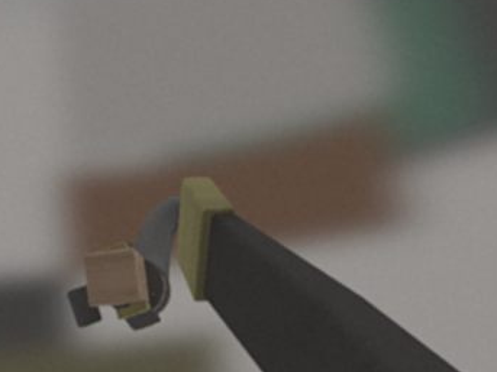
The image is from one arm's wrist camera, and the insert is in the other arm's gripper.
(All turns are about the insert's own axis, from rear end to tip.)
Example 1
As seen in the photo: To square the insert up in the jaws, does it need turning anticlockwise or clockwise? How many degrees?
Anticlockwise, 12°
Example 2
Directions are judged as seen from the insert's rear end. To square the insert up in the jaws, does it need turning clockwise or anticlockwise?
Clockwise
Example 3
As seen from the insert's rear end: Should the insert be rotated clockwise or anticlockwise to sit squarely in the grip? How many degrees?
Clockwise, 12°
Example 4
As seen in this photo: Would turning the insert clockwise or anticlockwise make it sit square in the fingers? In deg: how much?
Anticlockwise, 12°
